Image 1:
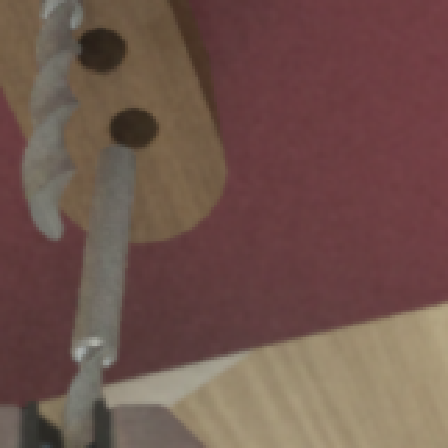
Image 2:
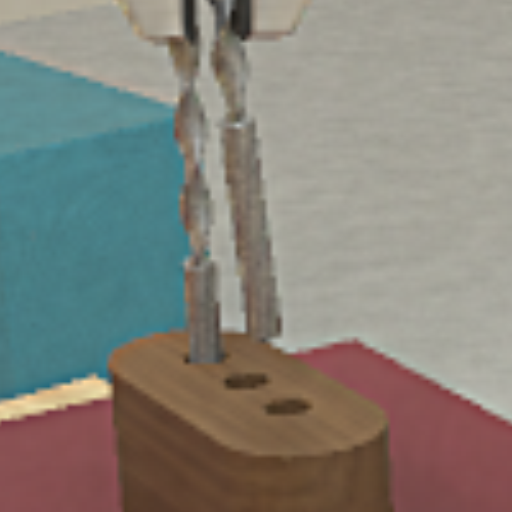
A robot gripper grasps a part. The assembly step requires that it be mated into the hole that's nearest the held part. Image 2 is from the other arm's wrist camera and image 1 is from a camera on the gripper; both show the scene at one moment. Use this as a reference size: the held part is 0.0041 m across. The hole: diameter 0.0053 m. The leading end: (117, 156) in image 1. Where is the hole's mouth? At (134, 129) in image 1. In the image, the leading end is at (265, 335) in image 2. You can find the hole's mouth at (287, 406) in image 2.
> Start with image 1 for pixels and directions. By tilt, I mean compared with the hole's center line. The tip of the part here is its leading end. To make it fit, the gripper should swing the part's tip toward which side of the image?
Left
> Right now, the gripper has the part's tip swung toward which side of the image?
Right
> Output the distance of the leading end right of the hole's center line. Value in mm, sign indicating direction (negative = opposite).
-1.8
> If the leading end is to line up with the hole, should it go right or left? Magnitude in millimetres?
1.8 mm right
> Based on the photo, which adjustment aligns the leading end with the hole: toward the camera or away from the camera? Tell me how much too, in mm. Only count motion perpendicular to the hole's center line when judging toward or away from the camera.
1.6 mm away
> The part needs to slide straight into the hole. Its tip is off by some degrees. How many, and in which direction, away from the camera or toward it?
9 degrees, toward the camera.
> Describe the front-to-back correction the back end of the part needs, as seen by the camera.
Leaning toward the camera
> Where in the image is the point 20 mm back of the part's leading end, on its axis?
(100, 295)
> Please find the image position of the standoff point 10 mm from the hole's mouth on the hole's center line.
(135, 178)
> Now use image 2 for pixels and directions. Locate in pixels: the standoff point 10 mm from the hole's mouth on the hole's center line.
(282, 324)
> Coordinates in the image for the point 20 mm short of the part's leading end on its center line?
(244, 178)
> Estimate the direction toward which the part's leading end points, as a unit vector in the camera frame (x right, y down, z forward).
[0.07, 0.92, 0.38]
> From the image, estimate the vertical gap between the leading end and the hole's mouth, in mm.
8.3
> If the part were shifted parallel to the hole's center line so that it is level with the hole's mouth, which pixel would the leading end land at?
(270, 403)
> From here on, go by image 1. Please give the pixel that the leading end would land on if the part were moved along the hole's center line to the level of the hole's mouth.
(117, 117)
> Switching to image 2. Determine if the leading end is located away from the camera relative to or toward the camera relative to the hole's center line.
away
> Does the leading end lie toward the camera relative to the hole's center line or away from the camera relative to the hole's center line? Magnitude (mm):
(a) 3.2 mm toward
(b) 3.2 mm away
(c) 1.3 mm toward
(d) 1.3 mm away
d
